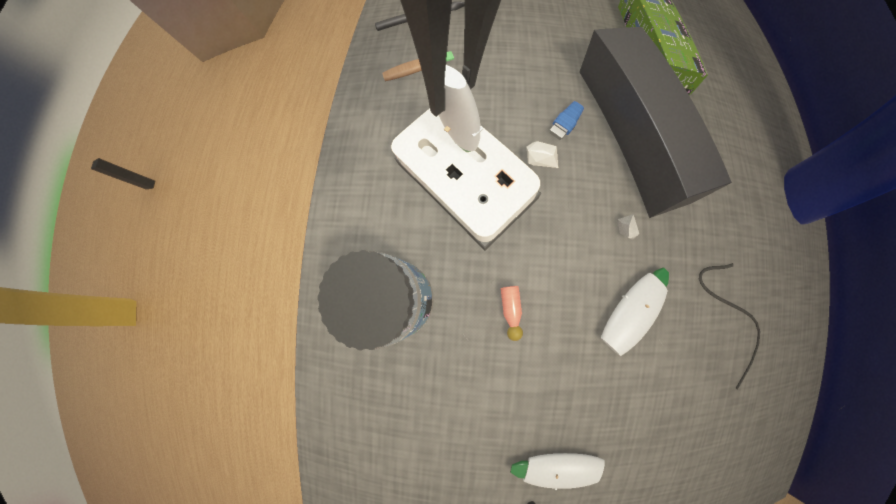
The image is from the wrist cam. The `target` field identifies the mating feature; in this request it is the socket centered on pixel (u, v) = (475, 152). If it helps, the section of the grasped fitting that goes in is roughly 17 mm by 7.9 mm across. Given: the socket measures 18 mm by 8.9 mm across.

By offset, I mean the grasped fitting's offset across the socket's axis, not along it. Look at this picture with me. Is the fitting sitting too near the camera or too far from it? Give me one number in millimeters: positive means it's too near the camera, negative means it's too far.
-2.8 mm
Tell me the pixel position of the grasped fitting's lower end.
[464, 148]
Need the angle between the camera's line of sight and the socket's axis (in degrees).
26 deg
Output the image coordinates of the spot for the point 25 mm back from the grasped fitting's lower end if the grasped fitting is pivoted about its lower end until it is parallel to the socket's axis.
[462, 131]
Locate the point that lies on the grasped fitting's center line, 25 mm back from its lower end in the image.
[460, 130]
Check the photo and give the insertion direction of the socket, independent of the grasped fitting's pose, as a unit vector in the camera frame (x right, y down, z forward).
[0.13, 0.13, 0.98]
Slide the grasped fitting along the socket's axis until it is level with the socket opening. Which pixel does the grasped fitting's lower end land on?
[465, 150]
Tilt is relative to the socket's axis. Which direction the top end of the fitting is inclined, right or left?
It is inclined to the left.
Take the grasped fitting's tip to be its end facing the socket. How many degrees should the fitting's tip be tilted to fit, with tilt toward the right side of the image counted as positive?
-2°
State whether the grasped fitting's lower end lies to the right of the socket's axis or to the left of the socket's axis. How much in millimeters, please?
Left, 7.4 mm
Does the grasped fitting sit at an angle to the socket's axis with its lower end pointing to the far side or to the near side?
Near side
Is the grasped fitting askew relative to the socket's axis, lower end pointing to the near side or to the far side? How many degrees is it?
Near side, 2 deg
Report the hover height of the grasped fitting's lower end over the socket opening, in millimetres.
2.9 mm
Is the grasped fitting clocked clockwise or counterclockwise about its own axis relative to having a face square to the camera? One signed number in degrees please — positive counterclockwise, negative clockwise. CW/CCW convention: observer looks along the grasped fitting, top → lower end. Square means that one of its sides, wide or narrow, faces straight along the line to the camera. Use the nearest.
33
